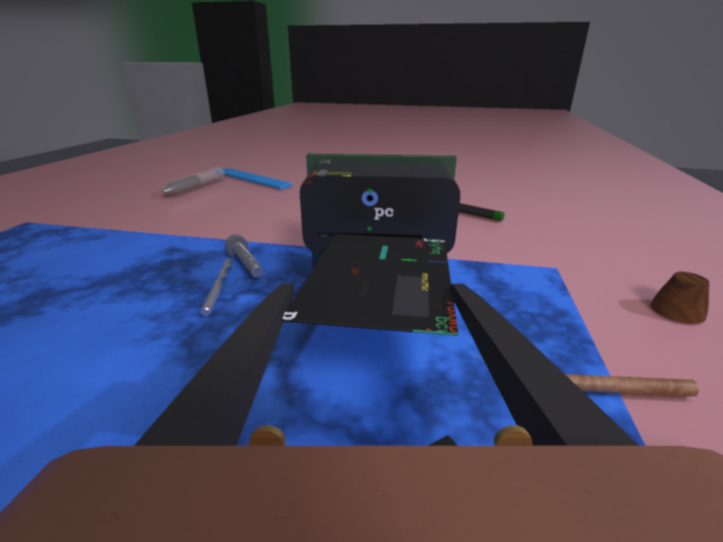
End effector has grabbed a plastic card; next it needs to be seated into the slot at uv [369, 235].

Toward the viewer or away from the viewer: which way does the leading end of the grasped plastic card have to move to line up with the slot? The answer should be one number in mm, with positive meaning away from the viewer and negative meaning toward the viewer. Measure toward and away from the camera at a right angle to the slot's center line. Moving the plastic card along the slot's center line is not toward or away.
5
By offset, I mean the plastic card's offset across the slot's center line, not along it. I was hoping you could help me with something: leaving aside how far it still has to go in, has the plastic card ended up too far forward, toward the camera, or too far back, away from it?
forward
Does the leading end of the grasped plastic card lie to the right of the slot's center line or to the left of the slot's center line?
right
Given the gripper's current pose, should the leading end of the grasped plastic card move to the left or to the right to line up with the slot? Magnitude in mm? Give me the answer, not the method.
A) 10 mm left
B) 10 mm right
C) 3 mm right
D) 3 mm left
A
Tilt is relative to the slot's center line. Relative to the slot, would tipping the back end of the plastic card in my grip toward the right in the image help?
Yes
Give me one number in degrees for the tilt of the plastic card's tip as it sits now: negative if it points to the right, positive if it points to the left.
-5°
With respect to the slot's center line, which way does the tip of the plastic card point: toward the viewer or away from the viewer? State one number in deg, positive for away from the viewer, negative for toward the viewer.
4
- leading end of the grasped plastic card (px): (389, 237)
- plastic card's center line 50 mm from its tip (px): (379, 279)
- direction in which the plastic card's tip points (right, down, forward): [0.14, -0.39, 0.91]
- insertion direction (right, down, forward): [0.05, -0.46, 0.89]
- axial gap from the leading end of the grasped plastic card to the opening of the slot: 13 mm
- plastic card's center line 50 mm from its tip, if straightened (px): (389, 287)
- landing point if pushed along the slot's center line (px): (389, 228)
